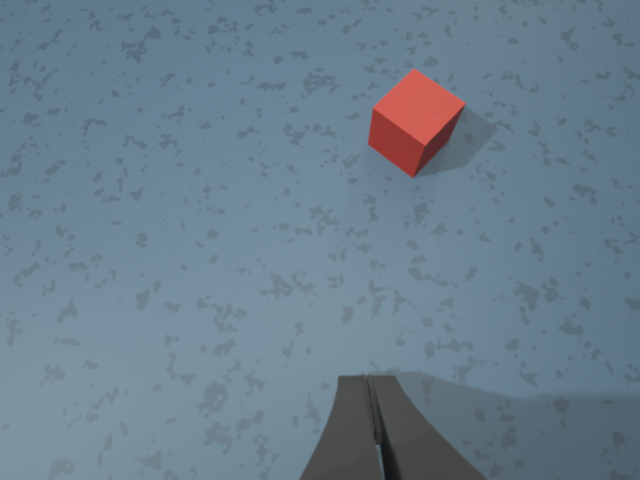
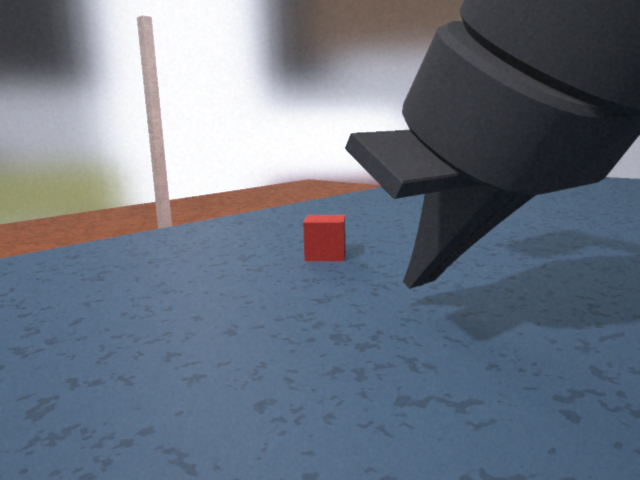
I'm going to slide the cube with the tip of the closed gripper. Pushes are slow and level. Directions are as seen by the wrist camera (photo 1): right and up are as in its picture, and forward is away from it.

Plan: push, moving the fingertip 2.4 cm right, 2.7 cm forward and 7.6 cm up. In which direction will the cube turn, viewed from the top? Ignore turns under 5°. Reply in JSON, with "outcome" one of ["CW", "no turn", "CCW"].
{"outcome": "CCW"}

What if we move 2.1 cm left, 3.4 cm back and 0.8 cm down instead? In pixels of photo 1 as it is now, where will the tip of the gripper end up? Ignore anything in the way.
(285, 473)
